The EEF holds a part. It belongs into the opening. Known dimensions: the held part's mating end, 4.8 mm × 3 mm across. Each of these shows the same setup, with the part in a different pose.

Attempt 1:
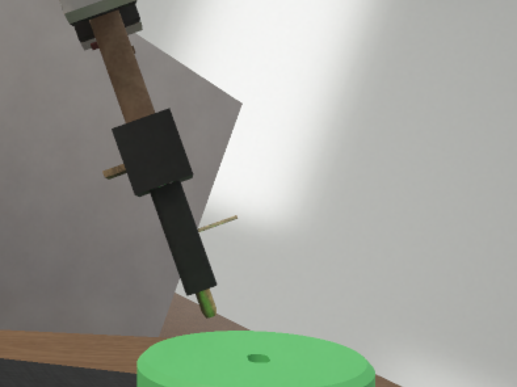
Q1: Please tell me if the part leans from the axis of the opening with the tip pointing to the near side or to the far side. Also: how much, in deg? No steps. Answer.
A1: 0 degrees
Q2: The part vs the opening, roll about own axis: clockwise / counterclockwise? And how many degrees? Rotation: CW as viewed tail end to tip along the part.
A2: 0 degrees
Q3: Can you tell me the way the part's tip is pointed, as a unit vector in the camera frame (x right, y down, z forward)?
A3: [0.34, 0.94, -0.04]
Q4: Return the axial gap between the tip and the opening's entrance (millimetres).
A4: 2 mm

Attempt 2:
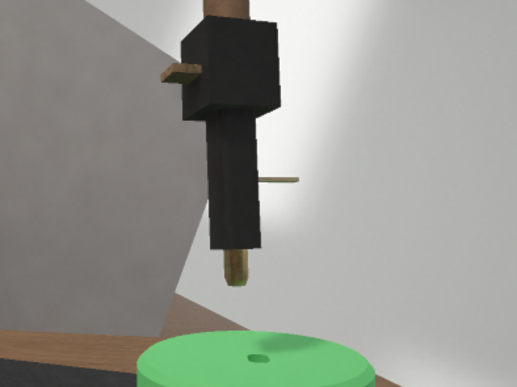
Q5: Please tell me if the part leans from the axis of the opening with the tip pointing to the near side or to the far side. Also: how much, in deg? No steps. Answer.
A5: near side, 5 degrees
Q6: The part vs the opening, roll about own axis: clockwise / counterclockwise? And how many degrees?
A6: counterclockwise, 19 degrees
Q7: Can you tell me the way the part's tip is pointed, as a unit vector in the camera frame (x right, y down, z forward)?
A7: [0.03, 1.00, -0.09]
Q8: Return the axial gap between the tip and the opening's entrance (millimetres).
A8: 11 mm

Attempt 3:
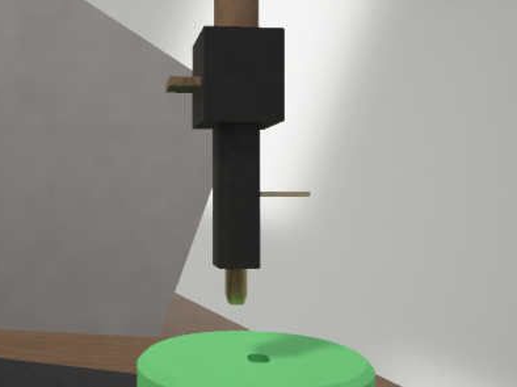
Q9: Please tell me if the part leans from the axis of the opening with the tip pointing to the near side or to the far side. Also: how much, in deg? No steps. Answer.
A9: 0 degrees
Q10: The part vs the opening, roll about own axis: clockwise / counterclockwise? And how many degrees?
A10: counterclockwise, 6 degrees
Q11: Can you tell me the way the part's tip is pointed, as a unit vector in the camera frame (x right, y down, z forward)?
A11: [0.00, 1.00, -0.01]
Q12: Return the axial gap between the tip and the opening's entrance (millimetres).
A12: 9 mm
